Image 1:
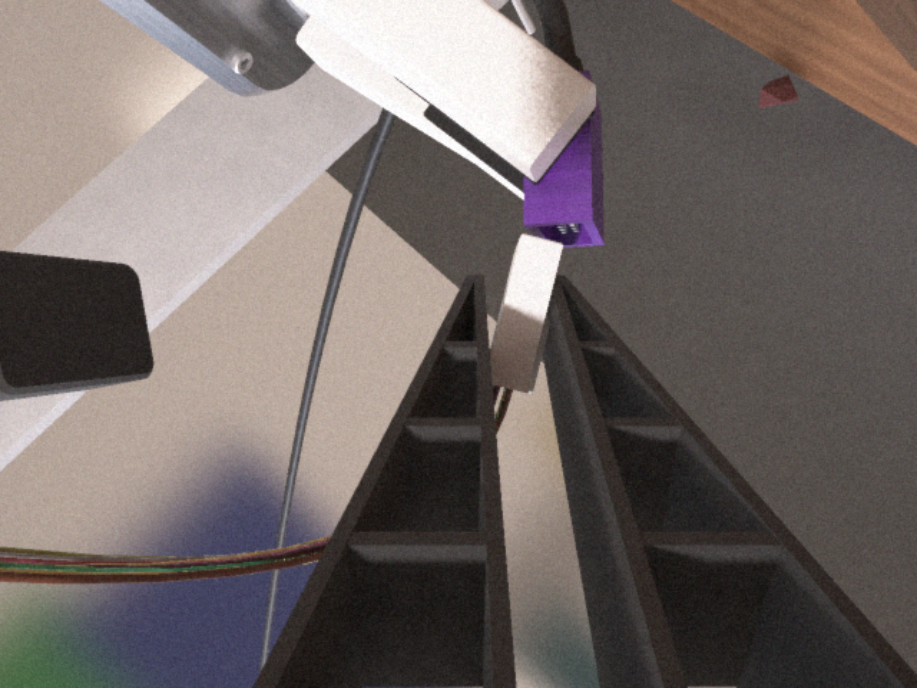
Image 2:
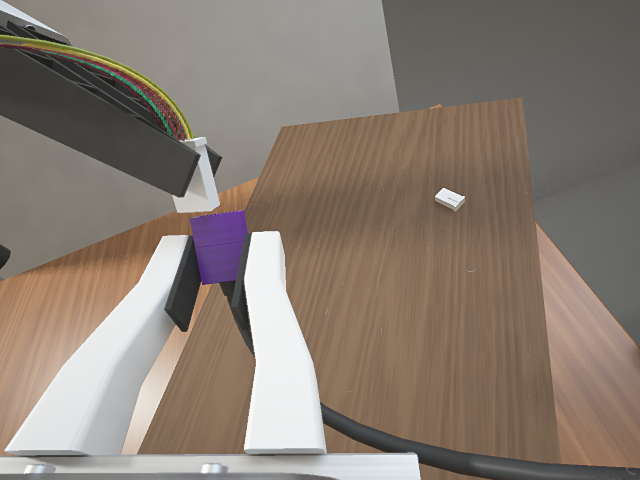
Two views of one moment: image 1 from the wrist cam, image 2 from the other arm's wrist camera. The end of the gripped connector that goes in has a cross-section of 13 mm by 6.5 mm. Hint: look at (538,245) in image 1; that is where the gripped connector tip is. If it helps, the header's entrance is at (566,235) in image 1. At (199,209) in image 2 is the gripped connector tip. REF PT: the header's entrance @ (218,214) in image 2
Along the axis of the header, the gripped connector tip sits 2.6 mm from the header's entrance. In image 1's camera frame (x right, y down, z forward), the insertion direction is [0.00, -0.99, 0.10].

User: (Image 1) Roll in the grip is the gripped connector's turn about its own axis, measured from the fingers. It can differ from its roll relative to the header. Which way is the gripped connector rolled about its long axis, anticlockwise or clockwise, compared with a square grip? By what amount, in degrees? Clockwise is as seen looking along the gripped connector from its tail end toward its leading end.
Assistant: 0°
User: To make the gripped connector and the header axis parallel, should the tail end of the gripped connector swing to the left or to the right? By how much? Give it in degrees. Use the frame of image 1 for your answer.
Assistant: Right, 15°
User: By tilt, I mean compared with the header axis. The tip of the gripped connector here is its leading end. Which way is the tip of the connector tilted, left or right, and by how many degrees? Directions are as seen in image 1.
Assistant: Right, 15 degrees
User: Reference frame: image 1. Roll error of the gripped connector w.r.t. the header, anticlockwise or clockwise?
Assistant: Clockwise
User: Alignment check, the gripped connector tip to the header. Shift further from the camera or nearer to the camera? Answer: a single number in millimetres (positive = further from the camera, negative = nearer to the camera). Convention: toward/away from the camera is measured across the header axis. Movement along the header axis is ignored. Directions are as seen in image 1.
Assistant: 4.5
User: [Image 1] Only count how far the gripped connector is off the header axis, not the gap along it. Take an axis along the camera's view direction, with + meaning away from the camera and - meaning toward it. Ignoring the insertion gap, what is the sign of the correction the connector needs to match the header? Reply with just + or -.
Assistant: +
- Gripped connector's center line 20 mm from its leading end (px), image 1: (507,366)
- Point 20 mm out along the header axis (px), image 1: (568,355)
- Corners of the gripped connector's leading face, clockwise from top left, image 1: (521,232), (563,243), (553,256), (515,247)
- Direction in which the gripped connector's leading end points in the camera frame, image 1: [0.25, -0.97, 0.03]
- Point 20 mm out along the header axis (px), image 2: (208,157)
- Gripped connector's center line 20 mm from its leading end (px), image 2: (183,151)
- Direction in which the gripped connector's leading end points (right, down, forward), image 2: [0.13, 0.91, 0.40]
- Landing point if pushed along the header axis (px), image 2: (200,216)
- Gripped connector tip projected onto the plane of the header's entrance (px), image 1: (538,229)
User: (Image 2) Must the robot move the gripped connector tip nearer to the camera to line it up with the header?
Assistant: No
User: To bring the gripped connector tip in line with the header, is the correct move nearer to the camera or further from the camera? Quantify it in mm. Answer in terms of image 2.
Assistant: Further, 2.3 mm
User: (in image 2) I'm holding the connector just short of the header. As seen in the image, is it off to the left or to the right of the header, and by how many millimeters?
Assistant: To the left, 6.0 mm
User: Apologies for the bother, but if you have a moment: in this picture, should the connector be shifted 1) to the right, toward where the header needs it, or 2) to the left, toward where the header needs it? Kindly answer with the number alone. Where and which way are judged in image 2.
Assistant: 1
